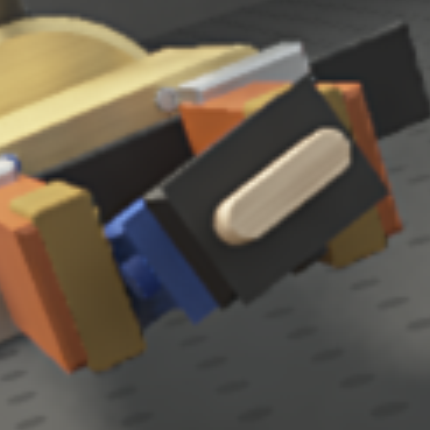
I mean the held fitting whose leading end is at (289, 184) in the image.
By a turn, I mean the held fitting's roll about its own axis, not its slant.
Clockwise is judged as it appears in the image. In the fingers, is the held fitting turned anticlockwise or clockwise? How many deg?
Anticlockwise, 14.6°

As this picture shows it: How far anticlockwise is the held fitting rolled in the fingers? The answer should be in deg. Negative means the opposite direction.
14.6

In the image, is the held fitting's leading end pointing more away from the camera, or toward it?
Toward
